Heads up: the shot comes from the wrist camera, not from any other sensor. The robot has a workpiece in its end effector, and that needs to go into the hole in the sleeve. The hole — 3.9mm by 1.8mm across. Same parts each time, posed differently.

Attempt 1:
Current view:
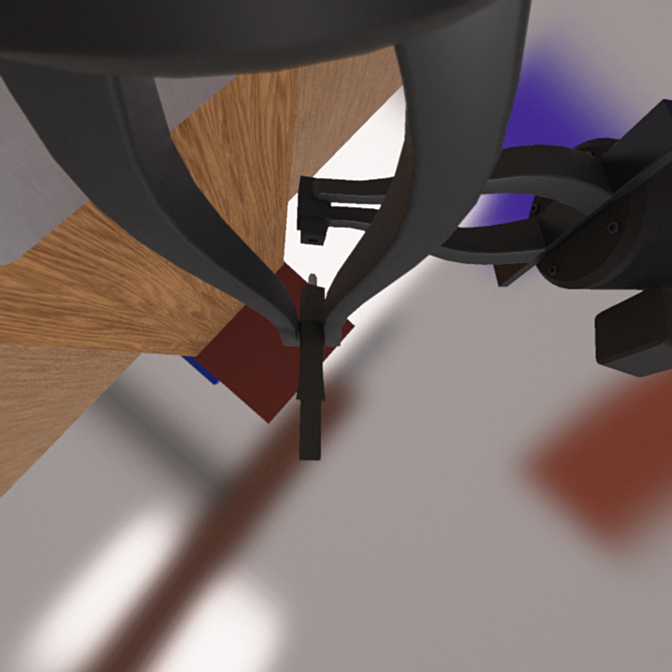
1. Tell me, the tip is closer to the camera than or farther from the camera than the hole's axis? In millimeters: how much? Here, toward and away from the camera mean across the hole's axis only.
1.1 mm closer
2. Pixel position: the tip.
(312, 273)
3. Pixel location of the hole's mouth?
(313, 240)
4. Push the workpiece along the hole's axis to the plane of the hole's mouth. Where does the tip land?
(313, 238)

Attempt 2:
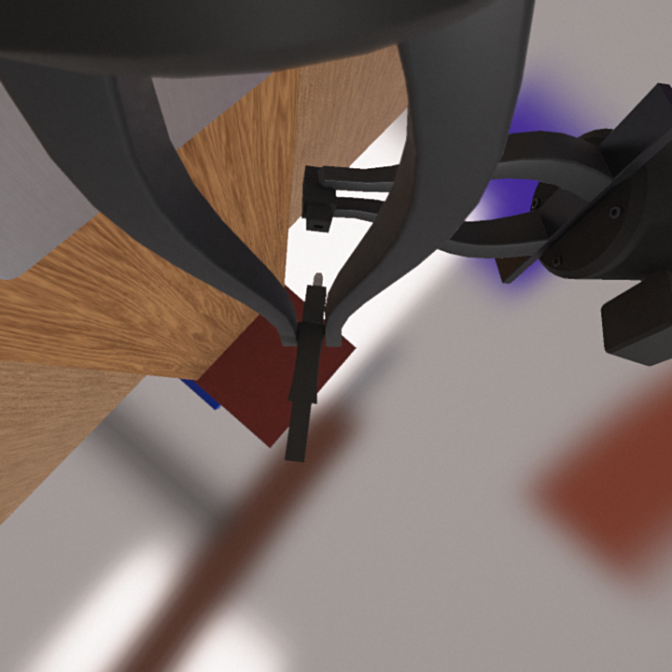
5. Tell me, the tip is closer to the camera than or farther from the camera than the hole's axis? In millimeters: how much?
0.9 mm closer
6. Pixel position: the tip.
(319, 272)
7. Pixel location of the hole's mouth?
(318, 226)
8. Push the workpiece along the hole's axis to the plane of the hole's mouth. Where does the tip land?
(319, 225)

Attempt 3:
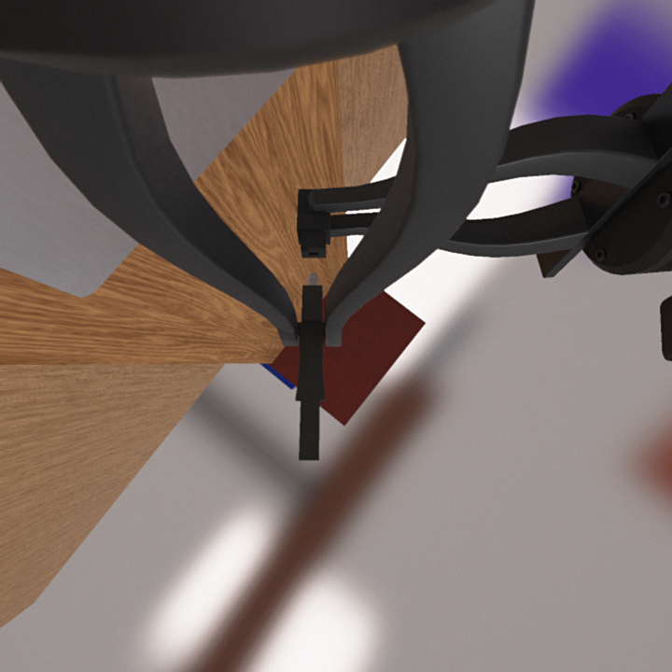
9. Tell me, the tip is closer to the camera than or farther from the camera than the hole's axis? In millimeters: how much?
0.0 mm
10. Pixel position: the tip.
(313, 273)
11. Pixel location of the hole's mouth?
(313, 253)
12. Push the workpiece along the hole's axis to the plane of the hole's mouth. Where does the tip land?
(313, 253)

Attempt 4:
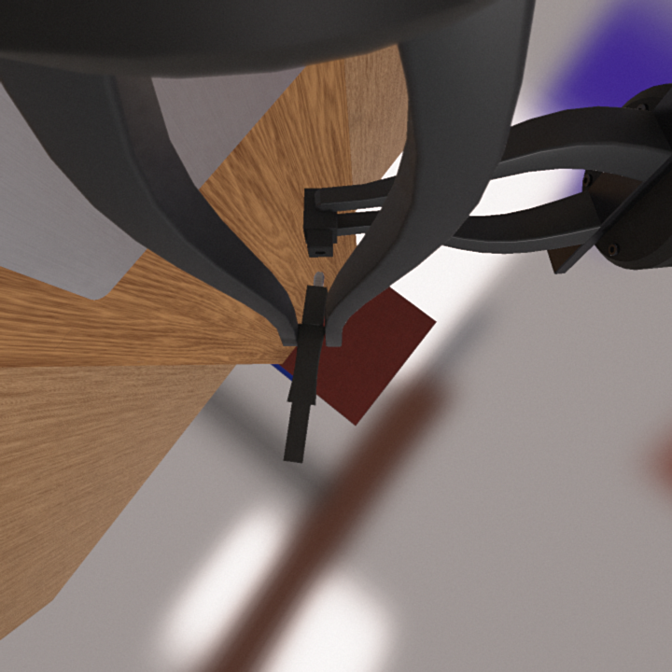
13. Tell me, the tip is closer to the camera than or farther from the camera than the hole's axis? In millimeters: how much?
3.0 mm closer
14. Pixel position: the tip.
(319, 272)
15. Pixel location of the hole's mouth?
(320, 252)
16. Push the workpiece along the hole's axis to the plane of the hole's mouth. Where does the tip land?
(320, 248)
